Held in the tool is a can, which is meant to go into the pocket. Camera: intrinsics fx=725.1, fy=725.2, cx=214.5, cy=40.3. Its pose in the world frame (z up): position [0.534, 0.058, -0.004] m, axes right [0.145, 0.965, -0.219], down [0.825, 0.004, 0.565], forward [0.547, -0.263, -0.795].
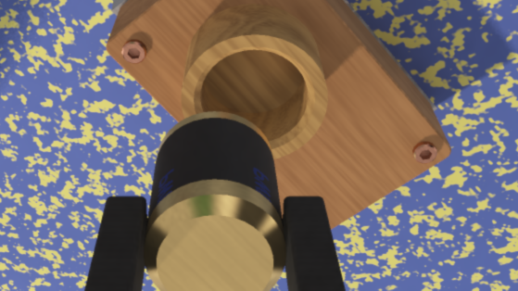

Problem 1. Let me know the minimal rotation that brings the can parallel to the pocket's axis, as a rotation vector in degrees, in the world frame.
[2, 4, 0]
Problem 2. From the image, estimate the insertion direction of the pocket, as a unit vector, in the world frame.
[0.14, -0.21, -0.97]
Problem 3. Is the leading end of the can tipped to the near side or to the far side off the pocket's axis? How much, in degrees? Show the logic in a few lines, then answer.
If it were straight, the can would be seen about 35° from end-on
It's seen about 31° from end-on
Its rear end leans 35 - 31 = 4° to the near side, so its leading end points to the far side
So: far side, 4°
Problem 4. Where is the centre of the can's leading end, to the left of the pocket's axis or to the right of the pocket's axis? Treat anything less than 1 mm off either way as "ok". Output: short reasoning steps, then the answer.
Leading end at [214, 157], pocket at [254, 101]
Gap along the axis ≈ 25.5 mm
Pushed straight in, it lands at [218, 86]
Its miss has a component of 36.0 px left
Scale that way ≈ 4.77 px/mm
Offset = 36.0 / 4.77 = 7.5 mm
So: left
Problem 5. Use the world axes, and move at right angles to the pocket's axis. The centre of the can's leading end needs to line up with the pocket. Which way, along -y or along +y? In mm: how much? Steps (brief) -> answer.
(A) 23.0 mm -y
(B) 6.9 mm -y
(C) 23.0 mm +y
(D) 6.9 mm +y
Move right ≈ 7.5 mm, along [0.13, 0.97, -0.20]
Move to the far side ≈ 3.4 mm, along [0.98, -0.10, 0.16]
y: 7.5 × 0.97 + 3.4 × -0.1 = 6.9 mm
So: D
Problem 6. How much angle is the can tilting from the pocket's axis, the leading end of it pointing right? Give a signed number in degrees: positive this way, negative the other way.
-2
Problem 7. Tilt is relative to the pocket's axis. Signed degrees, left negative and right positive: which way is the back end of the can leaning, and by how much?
+2°
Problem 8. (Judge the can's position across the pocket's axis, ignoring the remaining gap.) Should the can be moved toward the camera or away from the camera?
away from the camera
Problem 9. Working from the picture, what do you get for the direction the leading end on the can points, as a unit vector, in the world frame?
[0.20, -0.25, -0.95]
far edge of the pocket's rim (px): [253, 146]
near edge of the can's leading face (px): [214, 116]
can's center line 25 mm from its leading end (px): [214, 247]
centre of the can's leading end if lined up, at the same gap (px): [257, 173]
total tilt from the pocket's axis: 4°
